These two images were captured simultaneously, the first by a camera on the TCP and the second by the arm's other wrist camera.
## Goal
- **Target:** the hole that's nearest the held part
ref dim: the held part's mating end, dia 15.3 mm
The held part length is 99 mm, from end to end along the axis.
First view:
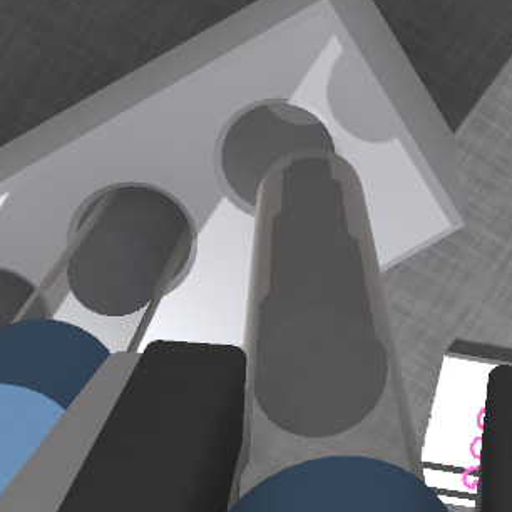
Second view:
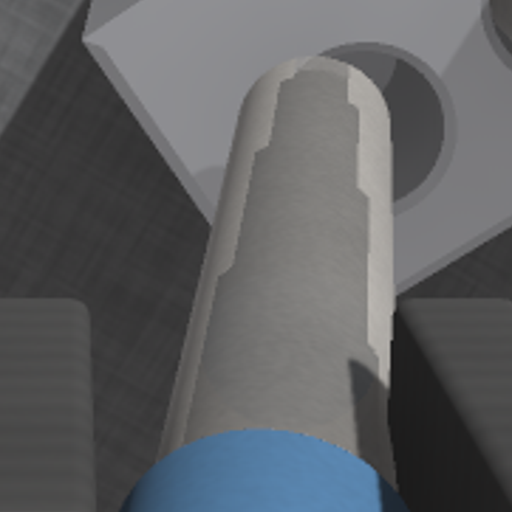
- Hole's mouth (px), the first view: [277, 160]
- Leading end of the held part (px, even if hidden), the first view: [310, 197]
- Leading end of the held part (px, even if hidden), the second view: [313, 126]
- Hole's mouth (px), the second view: [362, 133]
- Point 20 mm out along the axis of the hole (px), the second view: [383, 184]
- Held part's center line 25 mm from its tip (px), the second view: [304, 212]
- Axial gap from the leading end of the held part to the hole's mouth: 7.7 mm
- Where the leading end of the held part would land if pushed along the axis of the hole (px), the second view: [308, 109]
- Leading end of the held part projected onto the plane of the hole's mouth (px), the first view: [314, 178]
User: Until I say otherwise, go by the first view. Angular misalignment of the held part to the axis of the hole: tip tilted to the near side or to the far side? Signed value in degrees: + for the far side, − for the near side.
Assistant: 5
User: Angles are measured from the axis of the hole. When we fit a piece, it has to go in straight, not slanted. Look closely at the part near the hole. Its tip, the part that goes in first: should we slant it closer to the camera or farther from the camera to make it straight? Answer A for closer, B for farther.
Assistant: A
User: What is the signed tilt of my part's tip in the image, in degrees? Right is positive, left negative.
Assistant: -5°
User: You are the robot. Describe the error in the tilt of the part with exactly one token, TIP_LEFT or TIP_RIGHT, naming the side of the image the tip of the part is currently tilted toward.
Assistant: TIP_LEFT
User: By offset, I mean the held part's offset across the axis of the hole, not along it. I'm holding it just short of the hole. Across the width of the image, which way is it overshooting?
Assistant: To the right.
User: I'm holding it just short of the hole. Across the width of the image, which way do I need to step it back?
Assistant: To the left.
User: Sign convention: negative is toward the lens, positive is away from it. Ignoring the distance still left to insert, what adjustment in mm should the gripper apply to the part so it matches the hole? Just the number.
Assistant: -1.3
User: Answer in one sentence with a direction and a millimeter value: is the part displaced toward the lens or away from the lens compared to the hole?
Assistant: It is displaced 1.3 mm away from the lens.
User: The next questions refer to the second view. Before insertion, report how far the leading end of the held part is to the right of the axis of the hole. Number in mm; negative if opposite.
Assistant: -5.8
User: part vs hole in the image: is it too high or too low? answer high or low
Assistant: high
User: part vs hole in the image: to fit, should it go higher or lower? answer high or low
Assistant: low
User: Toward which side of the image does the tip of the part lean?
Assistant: Right
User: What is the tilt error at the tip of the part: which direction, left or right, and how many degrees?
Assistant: Right, 6°
